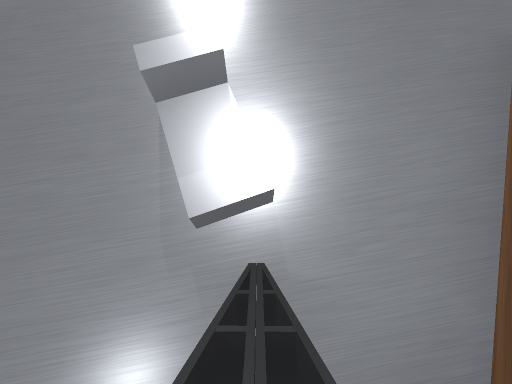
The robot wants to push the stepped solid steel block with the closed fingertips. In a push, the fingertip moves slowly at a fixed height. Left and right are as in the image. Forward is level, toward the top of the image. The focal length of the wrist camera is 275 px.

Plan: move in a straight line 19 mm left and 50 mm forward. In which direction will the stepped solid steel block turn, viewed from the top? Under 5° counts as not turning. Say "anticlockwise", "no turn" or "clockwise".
no turn
